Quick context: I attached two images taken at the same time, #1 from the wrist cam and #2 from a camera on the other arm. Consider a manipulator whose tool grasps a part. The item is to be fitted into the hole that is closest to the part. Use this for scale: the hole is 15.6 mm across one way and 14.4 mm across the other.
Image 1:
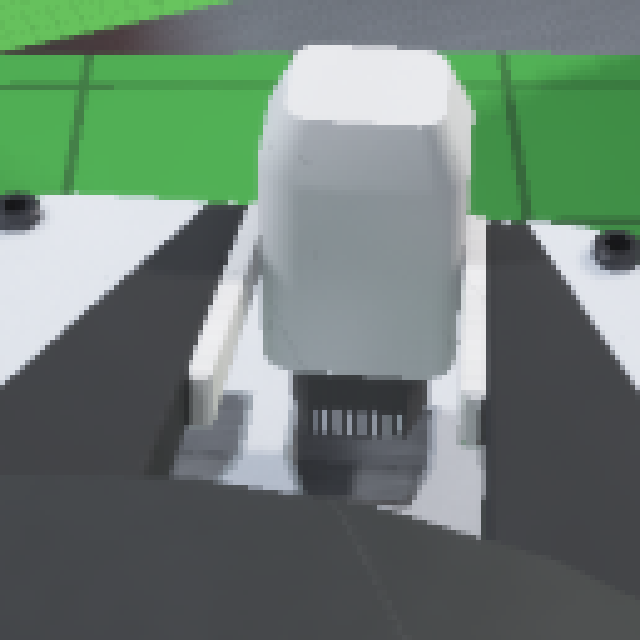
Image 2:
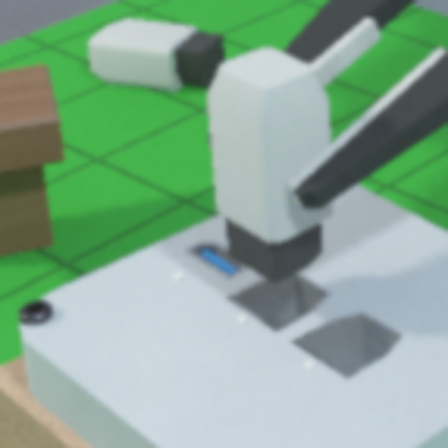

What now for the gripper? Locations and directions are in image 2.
It's lined up and straight, so slide it straight in.
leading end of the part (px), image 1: (360, 391)
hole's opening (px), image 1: (359, 450)
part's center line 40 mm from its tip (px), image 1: (368, 95)
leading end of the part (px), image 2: (279, 256)
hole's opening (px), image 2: (282, 298)
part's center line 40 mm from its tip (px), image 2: (266, 74)
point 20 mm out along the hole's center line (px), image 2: (275, 210)
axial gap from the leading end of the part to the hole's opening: 9.6 mm
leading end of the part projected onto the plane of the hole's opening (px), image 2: (282, 298)
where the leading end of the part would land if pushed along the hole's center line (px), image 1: (359, 450)
